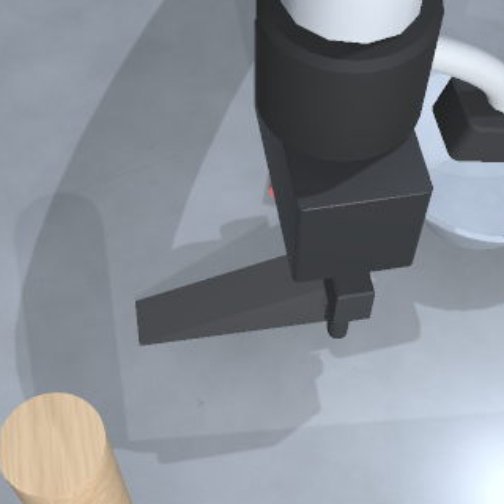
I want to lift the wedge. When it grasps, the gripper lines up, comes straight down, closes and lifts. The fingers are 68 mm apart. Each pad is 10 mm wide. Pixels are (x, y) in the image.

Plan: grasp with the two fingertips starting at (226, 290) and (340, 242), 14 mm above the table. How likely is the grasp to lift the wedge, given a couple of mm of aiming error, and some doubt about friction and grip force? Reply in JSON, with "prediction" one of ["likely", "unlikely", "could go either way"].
{"prediction": "unlikely"}
